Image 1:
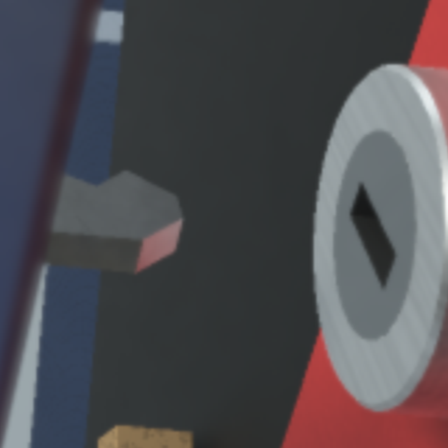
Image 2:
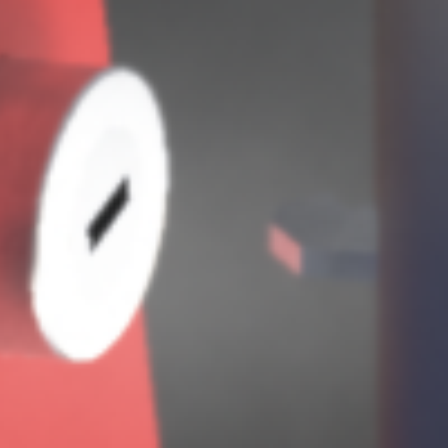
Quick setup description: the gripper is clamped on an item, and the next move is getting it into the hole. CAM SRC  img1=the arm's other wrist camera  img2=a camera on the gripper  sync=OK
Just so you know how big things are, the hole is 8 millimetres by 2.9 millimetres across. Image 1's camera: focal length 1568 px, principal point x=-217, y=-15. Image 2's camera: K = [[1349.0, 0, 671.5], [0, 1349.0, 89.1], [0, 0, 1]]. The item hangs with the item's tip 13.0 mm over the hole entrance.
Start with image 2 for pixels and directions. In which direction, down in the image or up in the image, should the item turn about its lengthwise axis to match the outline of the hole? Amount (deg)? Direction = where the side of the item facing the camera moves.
0°

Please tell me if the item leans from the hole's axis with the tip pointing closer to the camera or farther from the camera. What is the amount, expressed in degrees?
0°

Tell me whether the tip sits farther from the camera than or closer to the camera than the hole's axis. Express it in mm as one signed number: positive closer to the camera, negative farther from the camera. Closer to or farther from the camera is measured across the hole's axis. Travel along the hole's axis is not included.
+0.6
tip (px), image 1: x=175, y=223
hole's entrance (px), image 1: x=372, y=234
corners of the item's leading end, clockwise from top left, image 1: x=176, y=196, x=183, y=218, x=175, y=250, x=168, y=228
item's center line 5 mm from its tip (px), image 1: x=100, y=216
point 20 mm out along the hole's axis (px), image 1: x=70, y=203
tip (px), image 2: x=275, y=228
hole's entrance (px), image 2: x=108, y=213
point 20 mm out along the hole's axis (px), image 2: x=368, y=239
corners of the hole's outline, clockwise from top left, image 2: x=127, y=169, x=131, y=200, x=88, y=259, x=84, y=227
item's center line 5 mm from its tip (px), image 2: x=340, y=234
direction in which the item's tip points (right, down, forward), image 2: [-1.00, -0.09, 0.00]
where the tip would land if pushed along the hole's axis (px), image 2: x=105, y=211
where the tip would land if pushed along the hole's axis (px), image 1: x=372, y=243
